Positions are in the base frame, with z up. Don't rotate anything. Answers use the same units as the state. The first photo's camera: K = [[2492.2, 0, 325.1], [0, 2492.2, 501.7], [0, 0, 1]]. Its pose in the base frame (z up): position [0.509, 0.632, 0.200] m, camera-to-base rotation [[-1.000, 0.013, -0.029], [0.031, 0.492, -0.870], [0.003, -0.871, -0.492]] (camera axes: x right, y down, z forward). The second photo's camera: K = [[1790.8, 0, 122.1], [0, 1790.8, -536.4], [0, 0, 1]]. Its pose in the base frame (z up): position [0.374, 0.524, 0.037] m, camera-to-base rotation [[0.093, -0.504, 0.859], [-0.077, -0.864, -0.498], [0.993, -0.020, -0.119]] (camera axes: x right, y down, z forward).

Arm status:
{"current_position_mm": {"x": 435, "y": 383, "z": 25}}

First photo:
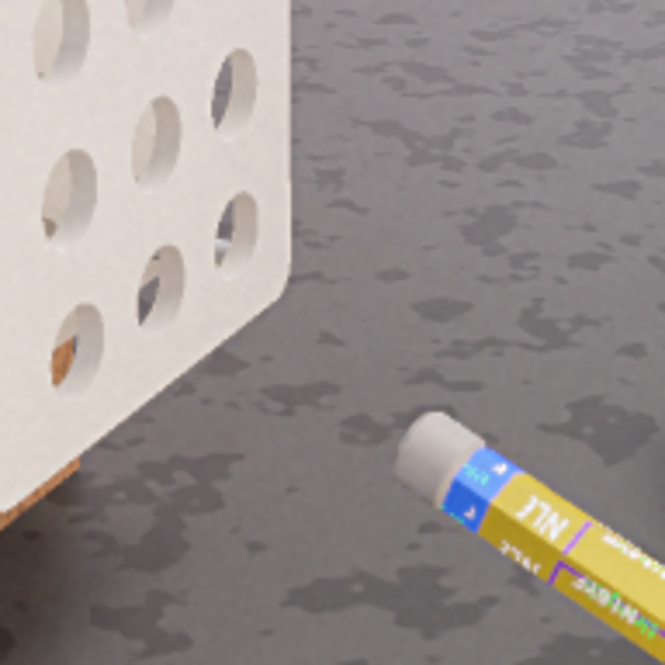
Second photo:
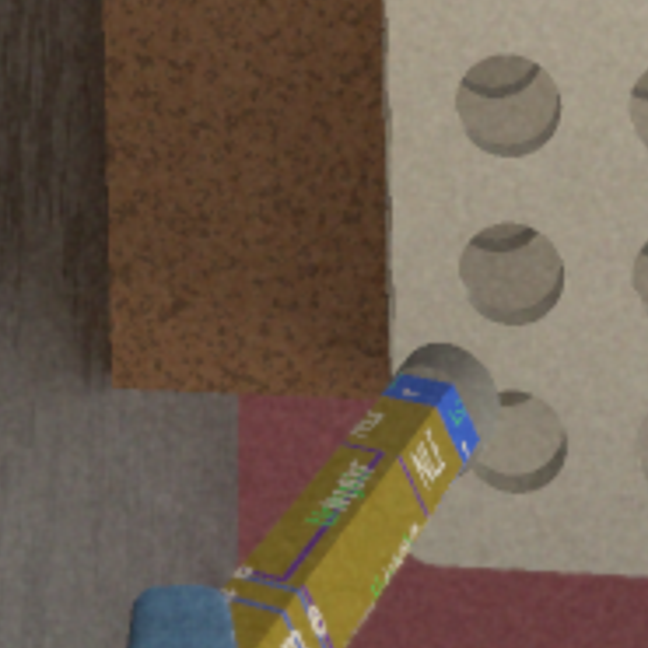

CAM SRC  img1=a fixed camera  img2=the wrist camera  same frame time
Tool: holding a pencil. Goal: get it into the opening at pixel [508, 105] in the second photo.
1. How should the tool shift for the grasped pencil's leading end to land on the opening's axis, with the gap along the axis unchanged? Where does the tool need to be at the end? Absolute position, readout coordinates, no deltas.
{"x": 442, "y": 396, "z": 35}
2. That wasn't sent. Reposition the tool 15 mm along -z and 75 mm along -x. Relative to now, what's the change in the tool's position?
{"x": -75, "y": 0, "z": -15}
